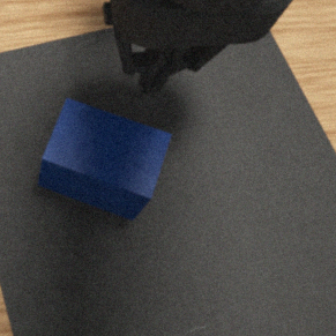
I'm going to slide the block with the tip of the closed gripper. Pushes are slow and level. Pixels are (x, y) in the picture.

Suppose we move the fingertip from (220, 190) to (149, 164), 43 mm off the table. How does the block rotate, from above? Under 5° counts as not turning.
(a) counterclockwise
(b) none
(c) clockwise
b
